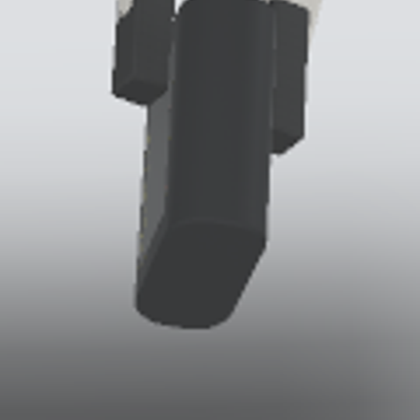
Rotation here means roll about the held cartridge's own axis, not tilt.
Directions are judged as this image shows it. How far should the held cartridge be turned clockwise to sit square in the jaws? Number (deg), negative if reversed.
18
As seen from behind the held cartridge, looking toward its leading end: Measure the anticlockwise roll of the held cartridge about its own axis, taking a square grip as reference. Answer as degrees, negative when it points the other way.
-18
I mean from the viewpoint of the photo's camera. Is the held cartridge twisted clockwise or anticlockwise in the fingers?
anticlockwise
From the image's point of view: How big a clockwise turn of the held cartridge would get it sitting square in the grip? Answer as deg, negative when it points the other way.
18
